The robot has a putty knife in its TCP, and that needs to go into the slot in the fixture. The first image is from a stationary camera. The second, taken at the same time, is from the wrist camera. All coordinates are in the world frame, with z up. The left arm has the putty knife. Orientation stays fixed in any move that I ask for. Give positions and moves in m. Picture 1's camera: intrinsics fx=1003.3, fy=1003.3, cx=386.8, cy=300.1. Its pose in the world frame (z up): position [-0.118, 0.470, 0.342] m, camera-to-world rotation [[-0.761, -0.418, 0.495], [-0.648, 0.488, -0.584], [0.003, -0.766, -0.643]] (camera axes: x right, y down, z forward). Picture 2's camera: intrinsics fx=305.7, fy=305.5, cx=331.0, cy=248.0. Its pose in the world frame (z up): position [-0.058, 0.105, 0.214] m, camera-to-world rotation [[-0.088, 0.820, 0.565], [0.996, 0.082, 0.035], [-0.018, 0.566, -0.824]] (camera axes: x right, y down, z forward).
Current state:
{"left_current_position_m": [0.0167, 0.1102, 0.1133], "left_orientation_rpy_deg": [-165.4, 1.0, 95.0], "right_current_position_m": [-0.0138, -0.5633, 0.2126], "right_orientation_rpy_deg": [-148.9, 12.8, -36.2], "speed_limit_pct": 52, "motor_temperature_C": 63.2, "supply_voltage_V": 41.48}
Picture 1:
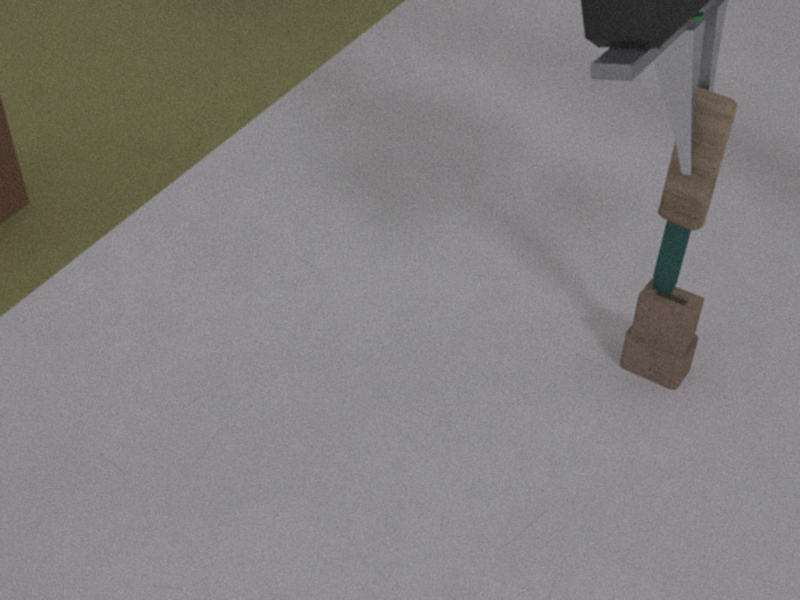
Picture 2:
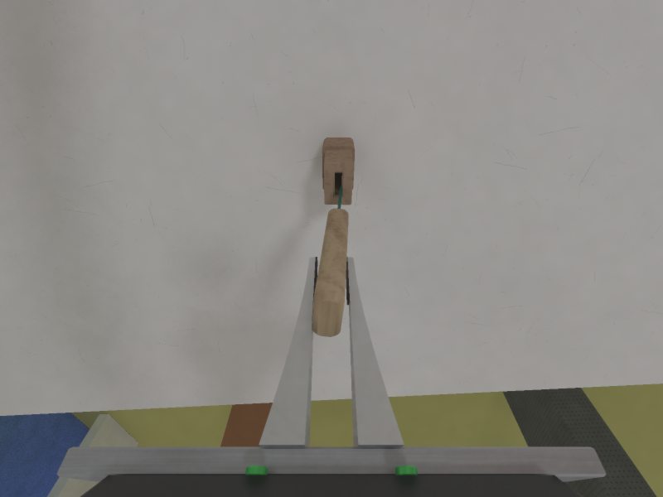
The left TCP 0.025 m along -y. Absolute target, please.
[0.0167, 0.0852, 0.1133]

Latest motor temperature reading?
63.2 C

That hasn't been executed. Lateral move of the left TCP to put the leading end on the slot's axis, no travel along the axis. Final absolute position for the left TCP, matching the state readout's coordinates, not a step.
[0.0123, 0.1083, 0.1133]
